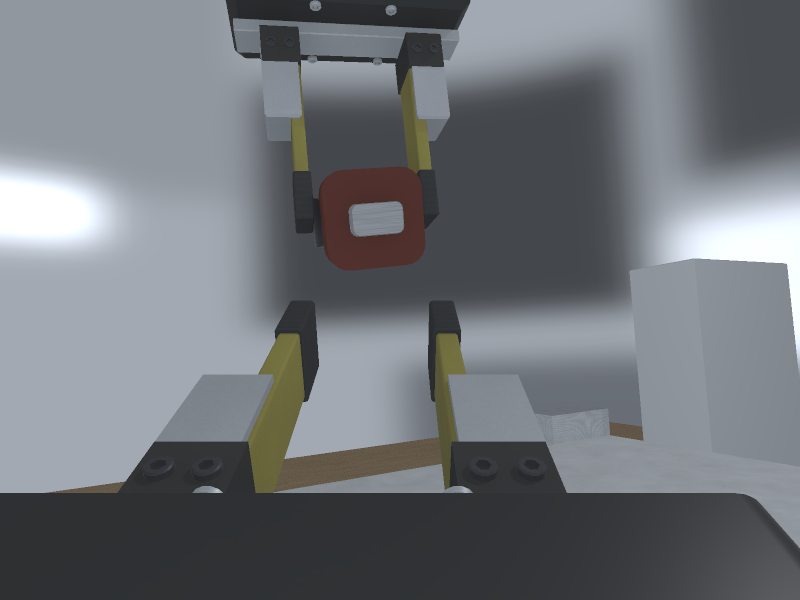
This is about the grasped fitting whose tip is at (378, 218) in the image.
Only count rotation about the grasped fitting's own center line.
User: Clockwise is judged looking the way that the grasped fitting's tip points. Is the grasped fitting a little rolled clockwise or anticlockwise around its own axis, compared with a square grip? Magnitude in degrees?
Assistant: clockwise, 3 degrees

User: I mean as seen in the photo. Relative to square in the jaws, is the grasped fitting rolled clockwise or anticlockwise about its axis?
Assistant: anticlockwise

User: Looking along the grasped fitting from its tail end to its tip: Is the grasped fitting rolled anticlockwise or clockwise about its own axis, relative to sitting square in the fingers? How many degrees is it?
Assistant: clockwise, 3 degrees

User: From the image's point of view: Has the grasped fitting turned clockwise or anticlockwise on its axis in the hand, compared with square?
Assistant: anticlockwise
